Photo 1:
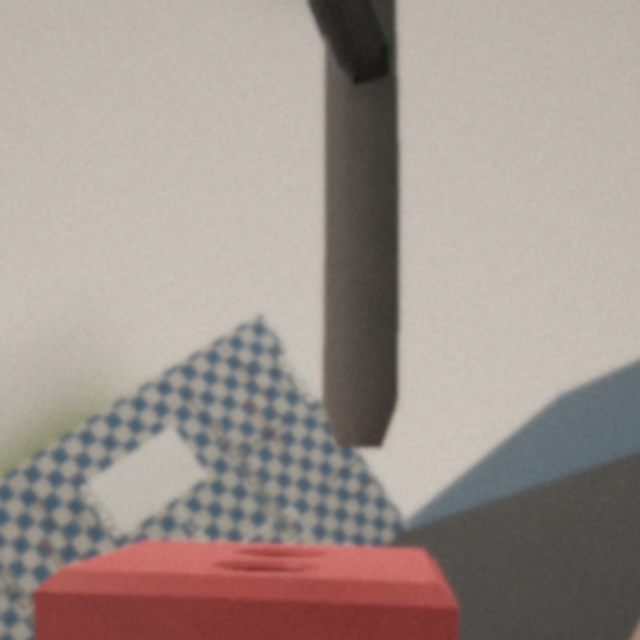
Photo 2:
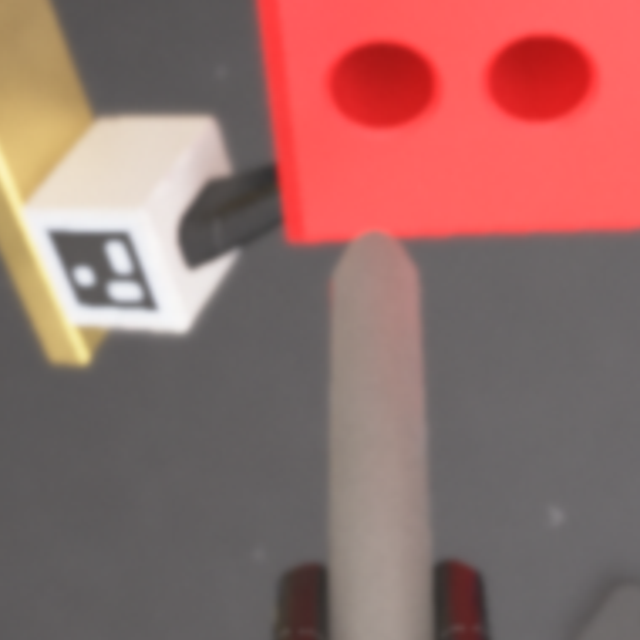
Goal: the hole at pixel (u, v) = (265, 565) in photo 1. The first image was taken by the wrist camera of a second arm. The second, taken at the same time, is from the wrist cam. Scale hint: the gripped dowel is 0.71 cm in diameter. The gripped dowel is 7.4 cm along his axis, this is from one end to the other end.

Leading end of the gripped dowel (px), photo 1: [358, 447]
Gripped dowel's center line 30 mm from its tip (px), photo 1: [361, 140]
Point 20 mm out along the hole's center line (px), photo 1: [269, 357]
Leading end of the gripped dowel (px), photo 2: [374, 249]
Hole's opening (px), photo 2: [382, 90]
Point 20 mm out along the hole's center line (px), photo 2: [385, 230]
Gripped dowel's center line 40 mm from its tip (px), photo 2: [381, 632]
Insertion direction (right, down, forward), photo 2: [-0.02, -0.77, 0.64]
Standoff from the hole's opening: 11.5 mm
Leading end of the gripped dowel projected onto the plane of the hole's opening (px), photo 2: [373, 170]
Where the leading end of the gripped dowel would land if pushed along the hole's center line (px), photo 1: [355, 570]

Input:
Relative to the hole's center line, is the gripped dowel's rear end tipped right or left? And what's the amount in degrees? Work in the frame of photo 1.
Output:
0 degrees

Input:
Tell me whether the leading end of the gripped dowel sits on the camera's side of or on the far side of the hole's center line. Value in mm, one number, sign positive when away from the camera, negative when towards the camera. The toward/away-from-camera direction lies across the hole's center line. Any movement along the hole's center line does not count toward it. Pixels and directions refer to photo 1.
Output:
-1.9
